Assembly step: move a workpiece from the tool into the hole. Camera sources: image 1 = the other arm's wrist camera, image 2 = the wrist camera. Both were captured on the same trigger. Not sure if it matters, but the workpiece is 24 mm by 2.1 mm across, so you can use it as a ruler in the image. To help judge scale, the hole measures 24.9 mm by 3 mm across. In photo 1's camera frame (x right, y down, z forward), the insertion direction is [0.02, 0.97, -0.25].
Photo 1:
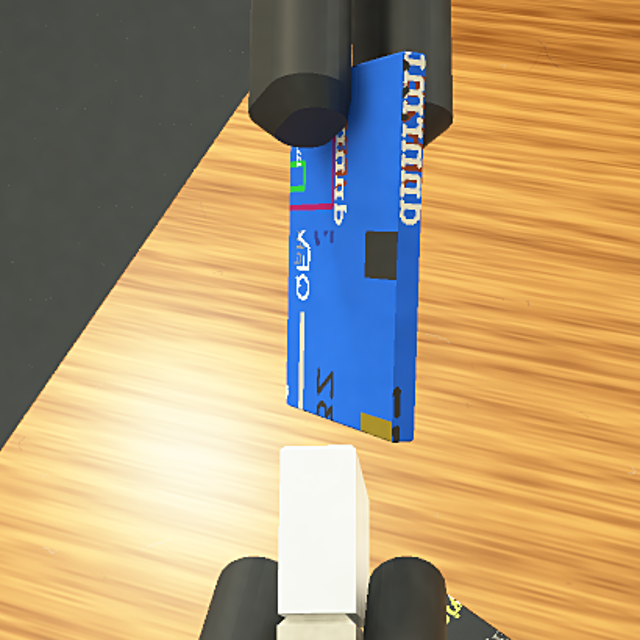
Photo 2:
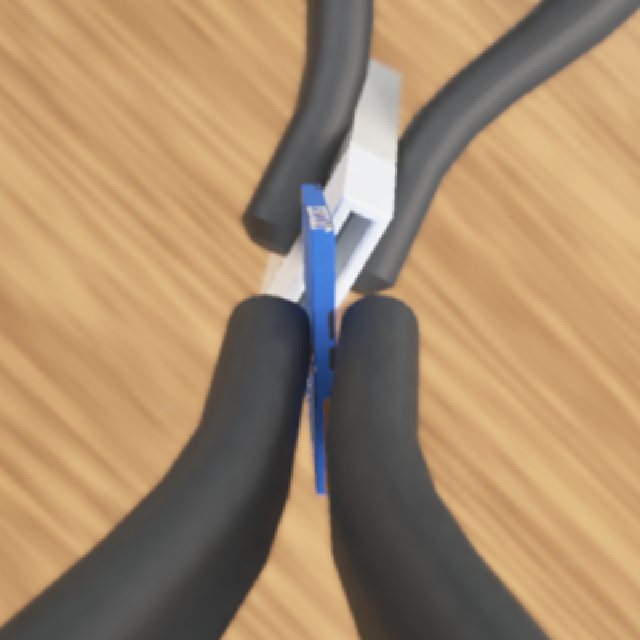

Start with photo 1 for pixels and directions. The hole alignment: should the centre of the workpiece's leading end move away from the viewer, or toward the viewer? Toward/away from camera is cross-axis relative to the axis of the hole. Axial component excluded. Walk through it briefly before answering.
Photo 1: leading end at [344, 421], hole at [330, 474]
Photo 2: leading end at [312, 288], hole at [313, 298]
Let g be the gap along the axis, d the offset away from photo 1's camera, and s the offset to the right in photo 1
s ≈ 1.3 mm
In photo 1 it looks 4.8 mm out along the axis: 0.98 g - 0.17 d = 4.8
In photo 2 it looks -1.1 mm out along the axis: 0.54 g + 0.82 d - 0.21 s = -1.1
Solving: g = 4.2 mm, d = -3.8 mm
So: away
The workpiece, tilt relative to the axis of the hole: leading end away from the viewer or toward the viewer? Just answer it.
away
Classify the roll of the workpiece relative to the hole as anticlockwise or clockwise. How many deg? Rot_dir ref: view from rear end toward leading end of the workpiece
anticlockwise, 28°
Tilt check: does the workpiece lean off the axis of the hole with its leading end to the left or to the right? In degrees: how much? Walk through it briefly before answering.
Leading end at [344, 421]
30 mm back along its center line: [352, 92]
If it were straight, that would be at [345, 126]
The difference has a component of 5.7 px to the right
At about 10.58 px/mm, that's 5.7 / 10.58 = 0.5 mm
Its rear end leans asin(0.5 / 30) = 1° that way, so its leading end points to the left
So: left, 1°
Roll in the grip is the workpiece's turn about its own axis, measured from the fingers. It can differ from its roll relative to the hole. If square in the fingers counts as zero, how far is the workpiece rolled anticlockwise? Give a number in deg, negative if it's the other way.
1
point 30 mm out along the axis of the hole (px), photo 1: [332, 182]
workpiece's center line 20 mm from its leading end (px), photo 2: [319, 330]
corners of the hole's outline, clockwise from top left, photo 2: [349, 212], [372, 223], [280, 378], [258, 369]
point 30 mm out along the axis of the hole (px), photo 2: [285, 465]
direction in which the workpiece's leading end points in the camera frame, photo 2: [-0.12, -0.07, 0.99]
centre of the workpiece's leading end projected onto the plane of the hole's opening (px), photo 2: [316, 269]
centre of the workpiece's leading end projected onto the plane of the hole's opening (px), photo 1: [343, 466]
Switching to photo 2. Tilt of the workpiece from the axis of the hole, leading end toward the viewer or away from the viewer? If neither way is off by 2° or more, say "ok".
away
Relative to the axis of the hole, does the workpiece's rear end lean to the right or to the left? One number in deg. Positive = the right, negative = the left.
4
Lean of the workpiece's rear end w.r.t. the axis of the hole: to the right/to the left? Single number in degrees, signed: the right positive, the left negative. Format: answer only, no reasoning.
4
